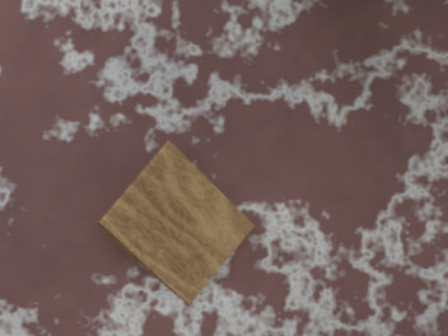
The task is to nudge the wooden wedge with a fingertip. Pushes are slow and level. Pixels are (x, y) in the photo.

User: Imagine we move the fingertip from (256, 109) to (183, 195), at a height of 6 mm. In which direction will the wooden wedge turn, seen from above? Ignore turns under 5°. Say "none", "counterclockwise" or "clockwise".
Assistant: none
